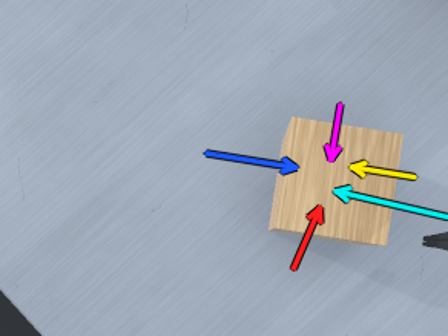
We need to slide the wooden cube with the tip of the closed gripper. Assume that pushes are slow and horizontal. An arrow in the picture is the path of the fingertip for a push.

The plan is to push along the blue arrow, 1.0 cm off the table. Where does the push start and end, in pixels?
From [206, 153] to [295, 167]

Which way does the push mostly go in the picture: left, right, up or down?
right

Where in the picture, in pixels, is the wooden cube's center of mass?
[328, 187]

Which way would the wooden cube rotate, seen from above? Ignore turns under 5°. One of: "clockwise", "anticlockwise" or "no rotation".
clockwise
